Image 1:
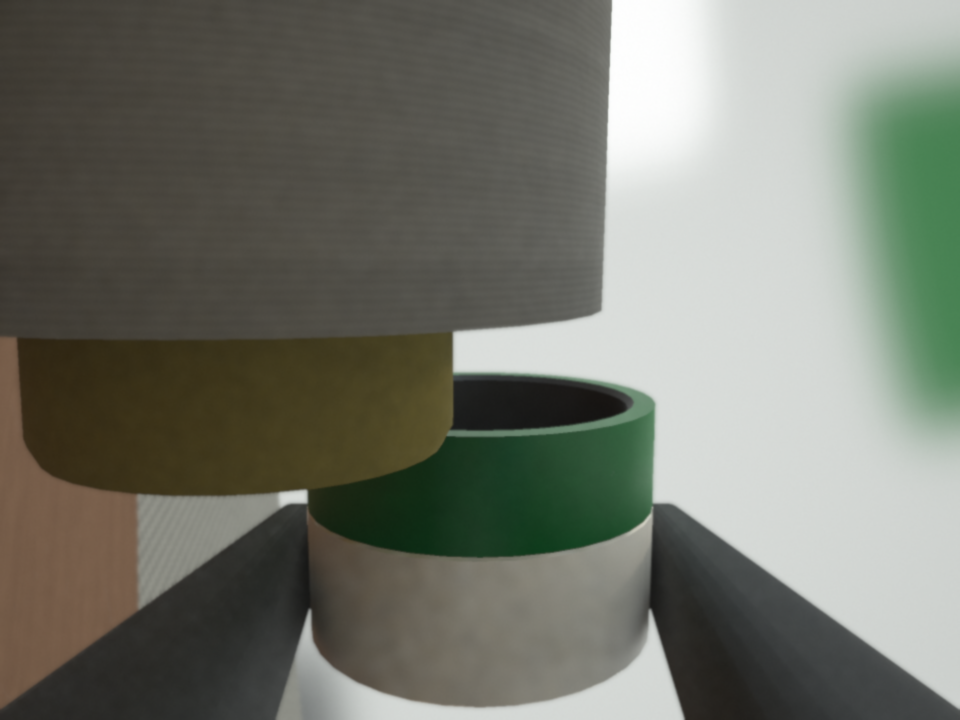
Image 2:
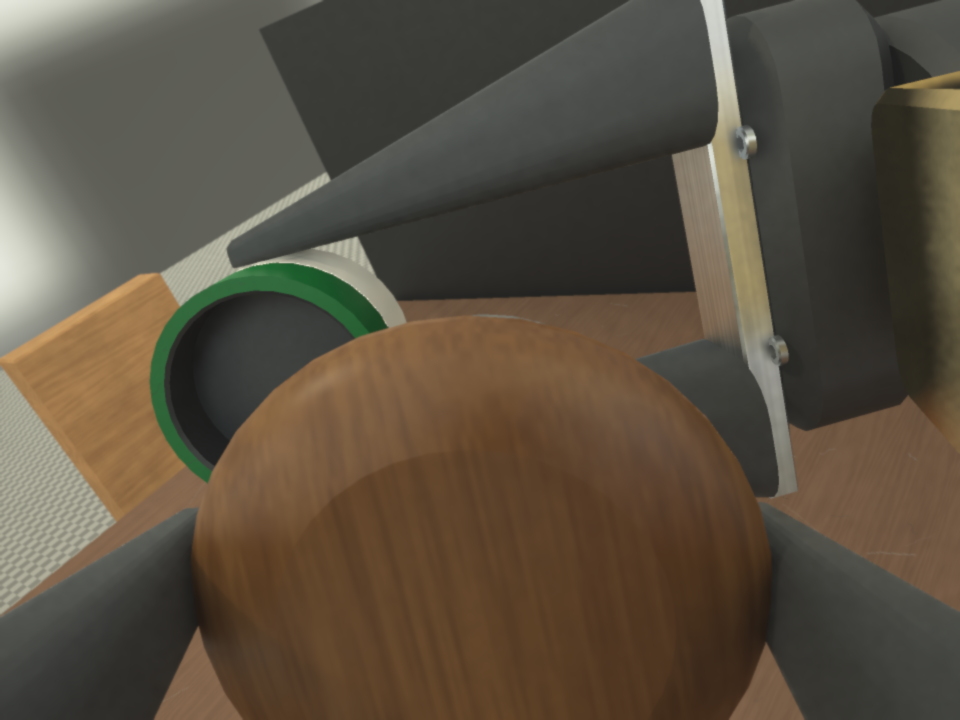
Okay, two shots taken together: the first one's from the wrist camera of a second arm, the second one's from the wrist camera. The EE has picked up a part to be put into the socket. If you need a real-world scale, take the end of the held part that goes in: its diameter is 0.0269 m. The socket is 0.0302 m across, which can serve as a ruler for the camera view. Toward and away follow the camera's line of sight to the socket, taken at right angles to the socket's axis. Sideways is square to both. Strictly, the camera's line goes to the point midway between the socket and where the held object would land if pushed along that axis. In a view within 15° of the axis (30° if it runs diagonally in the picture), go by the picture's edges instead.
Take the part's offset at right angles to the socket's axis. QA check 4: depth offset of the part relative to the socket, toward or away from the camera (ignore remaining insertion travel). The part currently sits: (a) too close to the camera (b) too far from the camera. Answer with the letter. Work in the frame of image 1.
a
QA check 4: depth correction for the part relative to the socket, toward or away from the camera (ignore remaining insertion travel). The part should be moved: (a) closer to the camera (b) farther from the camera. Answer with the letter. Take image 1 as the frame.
b
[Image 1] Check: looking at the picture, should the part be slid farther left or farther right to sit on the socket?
Farther right
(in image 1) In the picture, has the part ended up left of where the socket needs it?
Yes
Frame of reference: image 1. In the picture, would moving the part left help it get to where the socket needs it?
No
